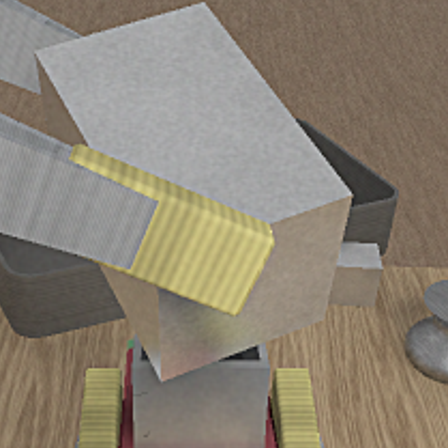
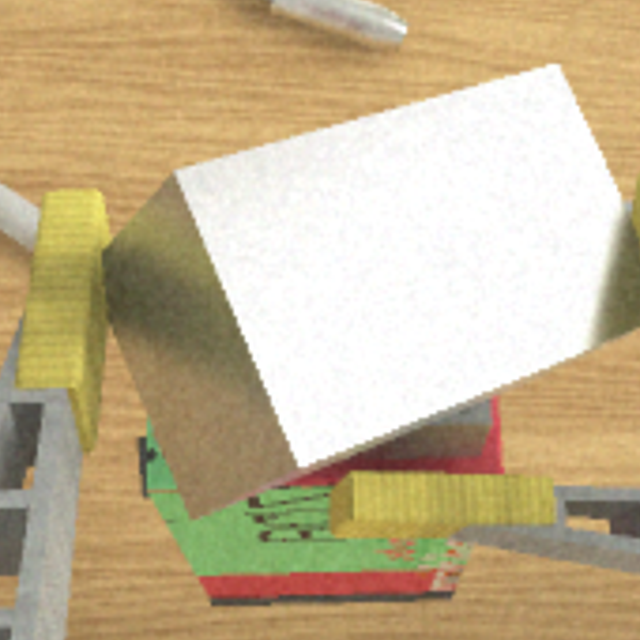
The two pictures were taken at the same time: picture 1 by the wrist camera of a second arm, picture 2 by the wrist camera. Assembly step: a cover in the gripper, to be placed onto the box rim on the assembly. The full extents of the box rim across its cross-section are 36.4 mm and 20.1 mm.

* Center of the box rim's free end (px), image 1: [197, 313]
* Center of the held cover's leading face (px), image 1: [182, 250]
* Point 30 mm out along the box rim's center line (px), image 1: [201, 122]
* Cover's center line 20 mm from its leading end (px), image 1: [183, 148]
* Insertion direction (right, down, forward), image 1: [0.00, 0.83, 0.55]
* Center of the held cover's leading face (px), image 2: [319, 329]
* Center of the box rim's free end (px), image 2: [318, 338]
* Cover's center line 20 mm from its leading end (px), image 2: [413, 265]
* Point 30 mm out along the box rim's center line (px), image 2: [313, 236]
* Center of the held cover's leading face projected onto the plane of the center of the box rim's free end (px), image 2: [320, 360]
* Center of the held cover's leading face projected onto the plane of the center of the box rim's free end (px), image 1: [182, 313]
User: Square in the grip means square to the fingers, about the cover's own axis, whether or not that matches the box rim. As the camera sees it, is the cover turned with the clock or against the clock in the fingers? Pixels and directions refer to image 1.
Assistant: against
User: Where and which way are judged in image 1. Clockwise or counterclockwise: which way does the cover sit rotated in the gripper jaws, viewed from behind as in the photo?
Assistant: Counterclockwise
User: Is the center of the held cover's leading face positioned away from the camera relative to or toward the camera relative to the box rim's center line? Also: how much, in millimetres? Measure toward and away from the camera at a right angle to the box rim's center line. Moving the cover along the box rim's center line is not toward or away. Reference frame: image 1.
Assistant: Toward, 0.2 mm
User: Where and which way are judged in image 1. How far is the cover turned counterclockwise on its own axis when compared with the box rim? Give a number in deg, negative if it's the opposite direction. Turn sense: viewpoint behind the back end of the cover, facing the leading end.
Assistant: +24
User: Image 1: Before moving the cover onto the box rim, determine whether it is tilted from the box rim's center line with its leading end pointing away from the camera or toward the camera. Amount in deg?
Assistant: Away, 26°
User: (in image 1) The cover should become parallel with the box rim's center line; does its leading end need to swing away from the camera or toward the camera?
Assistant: Toward
